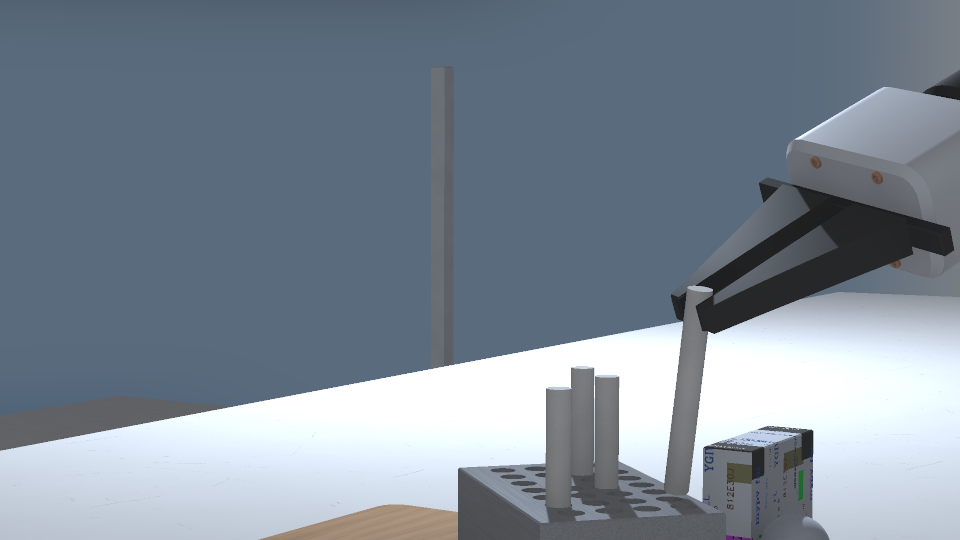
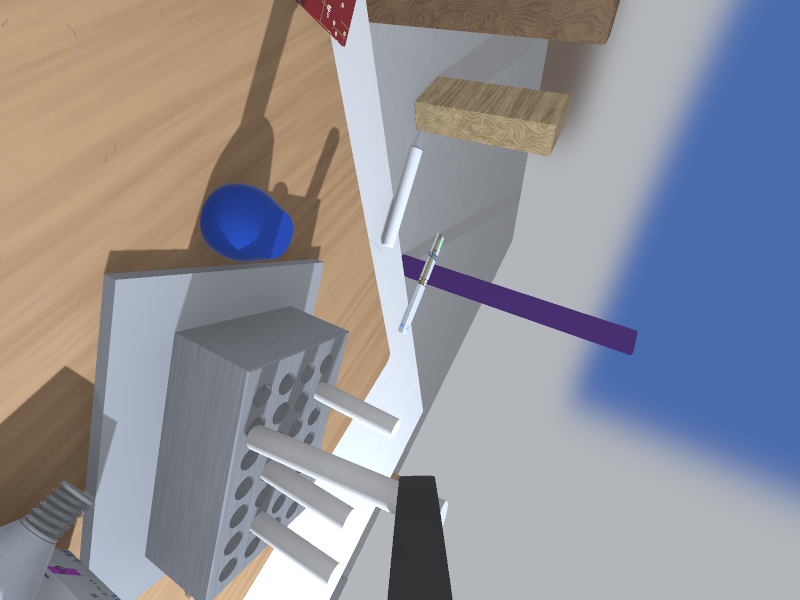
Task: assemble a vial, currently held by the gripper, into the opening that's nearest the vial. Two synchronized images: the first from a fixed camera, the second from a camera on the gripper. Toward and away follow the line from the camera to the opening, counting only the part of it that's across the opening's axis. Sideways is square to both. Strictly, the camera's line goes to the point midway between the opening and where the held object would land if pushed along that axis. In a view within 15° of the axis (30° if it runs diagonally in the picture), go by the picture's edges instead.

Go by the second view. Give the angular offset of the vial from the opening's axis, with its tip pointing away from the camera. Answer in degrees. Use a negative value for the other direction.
8

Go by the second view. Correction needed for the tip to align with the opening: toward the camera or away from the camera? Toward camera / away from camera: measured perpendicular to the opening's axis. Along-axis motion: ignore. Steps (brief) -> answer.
The second view: tip at (254, 436), opening at (256, 427)
The first view: tip at (675, 491), opening at (669, 499)
Let g be the gap along the axis, d the offset away from the second view's camera, and s the offset downward in the second view
s ≈ 3.1 mm
In the second view it looks 1.4 mm out along the axis: 0.87 g + 0.5 d = 1.4
In the first view it looks 2.5 mm across the axis (right is positive): -0.94 d + 0.35 s = 2.5
Solving: g = 2.5 mm, d = -1.5 mm
Answer: away

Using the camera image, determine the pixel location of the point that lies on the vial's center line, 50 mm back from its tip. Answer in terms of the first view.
(690, 367)

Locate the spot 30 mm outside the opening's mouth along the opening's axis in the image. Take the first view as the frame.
(670, 422)

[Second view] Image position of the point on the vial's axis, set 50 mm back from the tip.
(359, 481)

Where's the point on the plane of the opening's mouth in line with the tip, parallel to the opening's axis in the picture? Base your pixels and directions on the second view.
(250, 433)

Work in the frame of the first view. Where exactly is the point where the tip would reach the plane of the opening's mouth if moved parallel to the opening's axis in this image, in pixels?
(675, 498)

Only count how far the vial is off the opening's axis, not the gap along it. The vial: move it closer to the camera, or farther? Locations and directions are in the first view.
Closer

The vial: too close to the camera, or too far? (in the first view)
Too far

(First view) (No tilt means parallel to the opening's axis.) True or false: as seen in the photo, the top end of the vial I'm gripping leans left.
False
